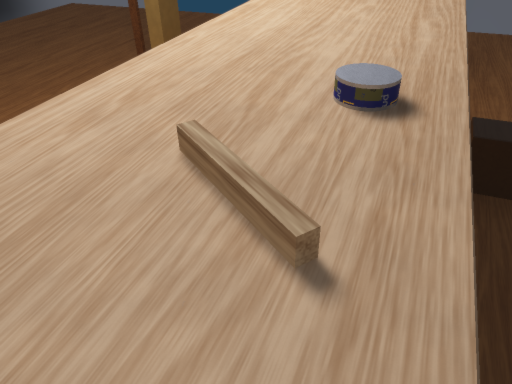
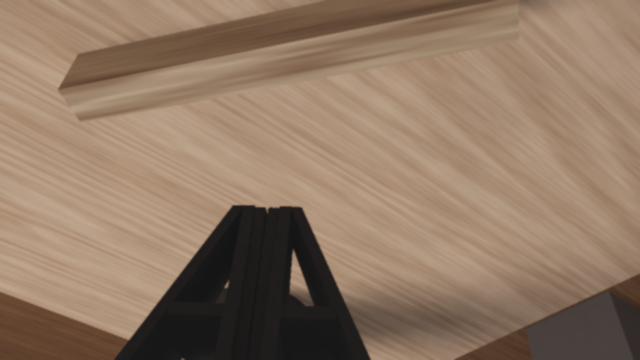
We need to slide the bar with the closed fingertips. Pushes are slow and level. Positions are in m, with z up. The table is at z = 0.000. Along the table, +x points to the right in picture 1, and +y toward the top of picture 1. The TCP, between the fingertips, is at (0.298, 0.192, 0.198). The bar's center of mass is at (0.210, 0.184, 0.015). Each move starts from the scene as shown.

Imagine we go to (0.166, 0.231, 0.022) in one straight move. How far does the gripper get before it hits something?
About 0.213 m

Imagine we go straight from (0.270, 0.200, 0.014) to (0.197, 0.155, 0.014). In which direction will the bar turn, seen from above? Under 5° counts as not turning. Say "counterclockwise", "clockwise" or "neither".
clockwise

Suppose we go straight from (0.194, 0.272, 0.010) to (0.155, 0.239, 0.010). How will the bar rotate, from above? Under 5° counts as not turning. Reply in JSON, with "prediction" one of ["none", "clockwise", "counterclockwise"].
{"prediction": "counterclockwise"}

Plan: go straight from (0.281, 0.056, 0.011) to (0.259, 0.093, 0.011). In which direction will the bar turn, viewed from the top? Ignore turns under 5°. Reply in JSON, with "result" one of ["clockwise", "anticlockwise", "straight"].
{"result": "straight"}

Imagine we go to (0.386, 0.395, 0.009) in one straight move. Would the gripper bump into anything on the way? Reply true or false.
true

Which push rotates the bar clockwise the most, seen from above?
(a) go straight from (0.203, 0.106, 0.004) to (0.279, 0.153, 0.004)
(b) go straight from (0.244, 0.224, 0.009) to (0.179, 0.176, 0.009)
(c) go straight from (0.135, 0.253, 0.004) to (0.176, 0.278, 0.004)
(c)
